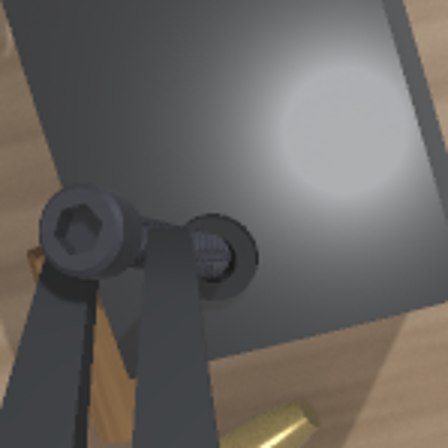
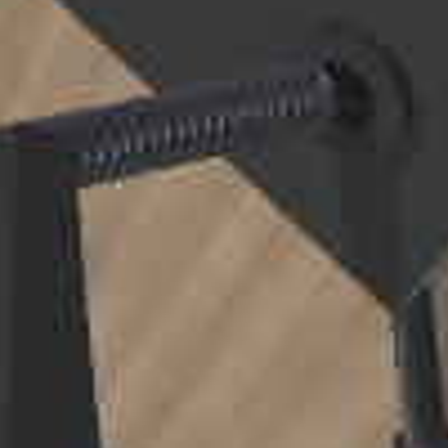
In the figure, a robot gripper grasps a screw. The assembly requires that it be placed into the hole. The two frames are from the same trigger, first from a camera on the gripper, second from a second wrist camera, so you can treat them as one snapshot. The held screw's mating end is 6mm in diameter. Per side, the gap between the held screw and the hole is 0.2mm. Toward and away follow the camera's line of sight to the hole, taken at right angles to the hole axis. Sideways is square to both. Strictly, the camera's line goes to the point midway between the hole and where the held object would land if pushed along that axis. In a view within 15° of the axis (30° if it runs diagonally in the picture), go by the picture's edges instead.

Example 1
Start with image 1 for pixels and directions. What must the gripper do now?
Tilt the screw's rear end 8 degrees to the right and 20 degrees toward the bottom of the picture, pivoting on its tip. Move the screw 1.2 mm toward the bottom of the picture. Then guide it straight in.
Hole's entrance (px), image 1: [212, 259]
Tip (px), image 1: [209, 256]
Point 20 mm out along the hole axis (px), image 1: [180, 309]
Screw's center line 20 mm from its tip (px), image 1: [154, 245]
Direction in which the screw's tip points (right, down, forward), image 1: [0.23, 0.19, 0.95]
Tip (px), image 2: [315, 96]
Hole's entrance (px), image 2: [341, 95]
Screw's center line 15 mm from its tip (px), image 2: [154, 132]
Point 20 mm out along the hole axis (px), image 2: [186, 215]
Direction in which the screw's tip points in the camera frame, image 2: [0.83, -0.14, 0.54]
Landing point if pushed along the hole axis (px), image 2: [333, 83]
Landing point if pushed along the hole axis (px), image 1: [213, 251]
